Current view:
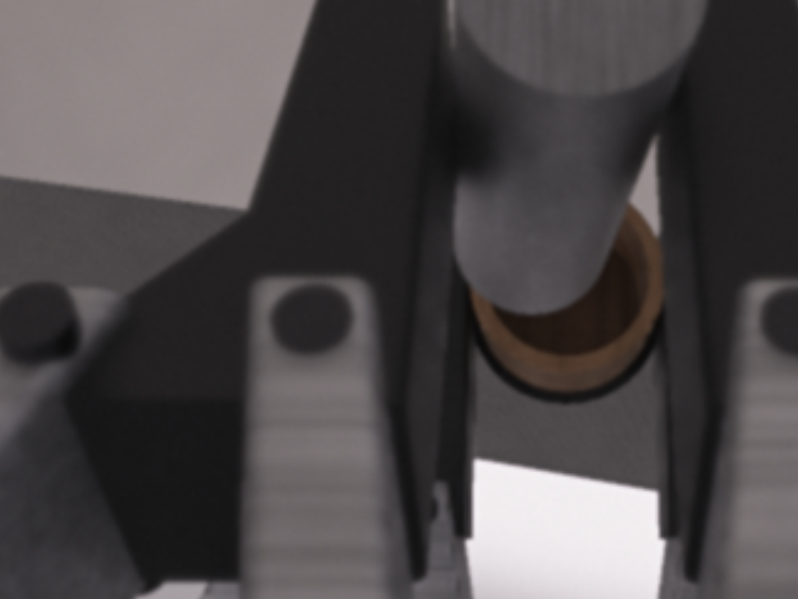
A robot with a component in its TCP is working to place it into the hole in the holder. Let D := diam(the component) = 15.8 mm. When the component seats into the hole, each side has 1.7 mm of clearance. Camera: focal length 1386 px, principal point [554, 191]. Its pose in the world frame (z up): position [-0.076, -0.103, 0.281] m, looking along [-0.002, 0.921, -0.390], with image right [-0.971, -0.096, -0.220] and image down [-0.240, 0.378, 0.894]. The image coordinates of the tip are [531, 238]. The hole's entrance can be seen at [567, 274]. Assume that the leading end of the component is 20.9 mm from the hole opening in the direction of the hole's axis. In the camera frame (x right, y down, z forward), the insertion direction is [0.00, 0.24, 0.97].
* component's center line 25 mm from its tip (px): [546, 159]
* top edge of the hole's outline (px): [567, 194]
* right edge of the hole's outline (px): [649, 274]
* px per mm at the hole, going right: 8.6
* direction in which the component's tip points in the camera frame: [-0.07, 0.30, 0.95]
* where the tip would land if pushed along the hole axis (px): [534, 276]
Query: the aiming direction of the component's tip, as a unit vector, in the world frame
[-0.01, 1.00, -0.08]
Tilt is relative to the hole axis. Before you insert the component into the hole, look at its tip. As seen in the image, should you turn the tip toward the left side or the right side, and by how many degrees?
The right side, 4 degrees
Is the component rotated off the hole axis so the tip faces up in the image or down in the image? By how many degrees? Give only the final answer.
3° down
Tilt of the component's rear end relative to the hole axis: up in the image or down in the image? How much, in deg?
3° up
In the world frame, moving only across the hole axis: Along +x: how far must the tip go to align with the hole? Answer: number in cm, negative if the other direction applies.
-0.37
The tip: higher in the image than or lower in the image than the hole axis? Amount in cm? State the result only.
0.03 cm lower
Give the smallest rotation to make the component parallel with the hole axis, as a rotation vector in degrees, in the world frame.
[-4, 0, 3]
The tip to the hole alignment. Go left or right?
right
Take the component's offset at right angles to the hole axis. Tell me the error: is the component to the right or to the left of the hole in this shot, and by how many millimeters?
To the left, 3.9 millimeters
